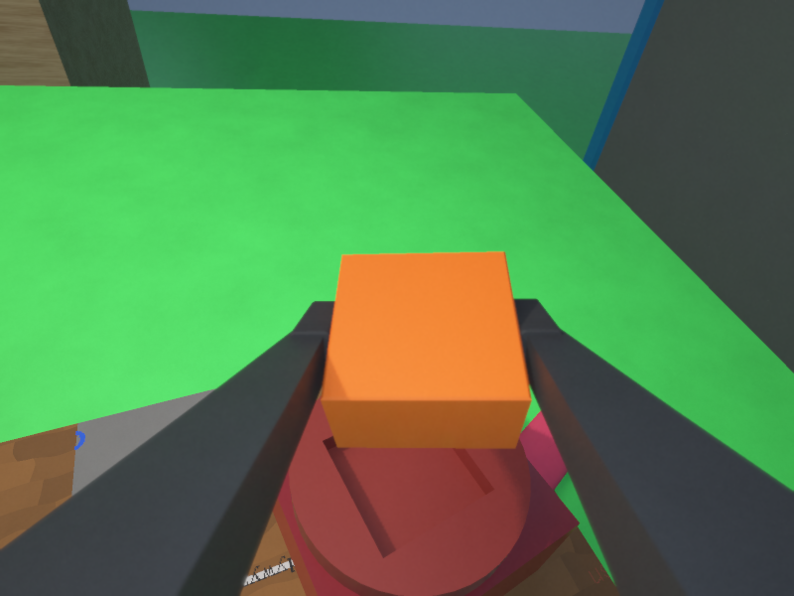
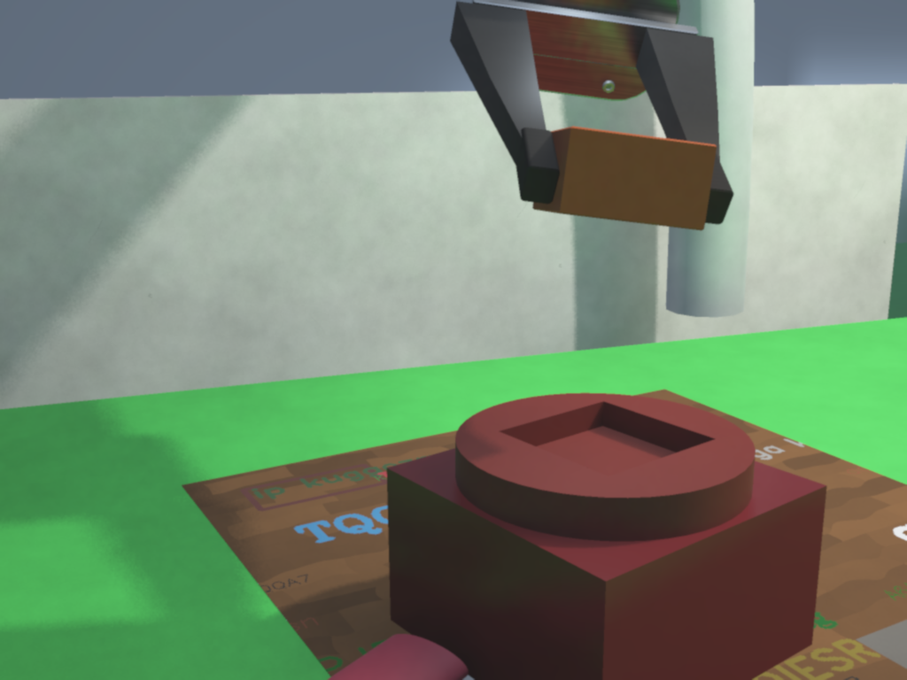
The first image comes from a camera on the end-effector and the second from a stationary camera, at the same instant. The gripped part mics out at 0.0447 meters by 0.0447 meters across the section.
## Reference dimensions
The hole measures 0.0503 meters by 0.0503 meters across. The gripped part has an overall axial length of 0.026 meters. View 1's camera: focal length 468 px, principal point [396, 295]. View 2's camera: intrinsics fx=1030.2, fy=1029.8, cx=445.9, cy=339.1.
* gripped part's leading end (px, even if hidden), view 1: [424, 372]
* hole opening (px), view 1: [406, 464]
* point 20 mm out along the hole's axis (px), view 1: [412, 438]
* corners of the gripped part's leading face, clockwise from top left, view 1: [354, 313], [493, 311], [512, 447], [340, 446]
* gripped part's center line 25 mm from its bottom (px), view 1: [423, 318]
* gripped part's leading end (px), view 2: [613, 219]
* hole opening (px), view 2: [605, 435]
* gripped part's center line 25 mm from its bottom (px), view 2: [624, 140]
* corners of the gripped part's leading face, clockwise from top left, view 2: [534, 209], [658, 224], [701, 230], [560, 213]
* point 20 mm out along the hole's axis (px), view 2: [607, 377]
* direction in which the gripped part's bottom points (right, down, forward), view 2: [-0.12, 0.98, 0.14]
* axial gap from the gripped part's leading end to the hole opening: 70.3 mm
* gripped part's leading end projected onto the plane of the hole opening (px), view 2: [606, 426]
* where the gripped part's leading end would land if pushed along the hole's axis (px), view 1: [400, 484]
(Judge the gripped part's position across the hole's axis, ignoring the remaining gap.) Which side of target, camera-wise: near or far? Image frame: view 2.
Far.
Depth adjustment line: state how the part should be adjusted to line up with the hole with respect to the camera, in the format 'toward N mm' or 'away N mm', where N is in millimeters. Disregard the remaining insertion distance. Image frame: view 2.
toward 8.5 mm
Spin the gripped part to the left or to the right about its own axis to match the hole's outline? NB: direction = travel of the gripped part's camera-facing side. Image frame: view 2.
right
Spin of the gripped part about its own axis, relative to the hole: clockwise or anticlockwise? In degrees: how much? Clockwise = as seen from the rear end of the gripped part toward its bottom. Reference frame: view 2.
clockwise, 32°
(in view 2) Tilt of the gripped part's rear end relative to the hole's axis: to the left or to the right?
right
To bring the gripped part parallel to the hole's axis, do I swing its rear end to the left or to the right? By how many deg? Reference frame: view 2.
left, 6°
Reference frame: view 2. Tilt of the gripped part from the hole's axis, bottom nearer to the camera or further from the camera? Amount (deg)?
nearer, 8°
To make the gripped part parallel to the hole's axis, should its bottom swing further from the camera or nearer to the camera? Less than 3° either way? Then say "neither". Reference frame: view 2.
further
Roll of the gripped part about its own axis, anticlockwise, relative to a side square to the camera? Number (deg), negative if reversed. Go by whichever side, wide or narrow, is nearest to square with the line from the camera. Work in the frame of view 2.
+15
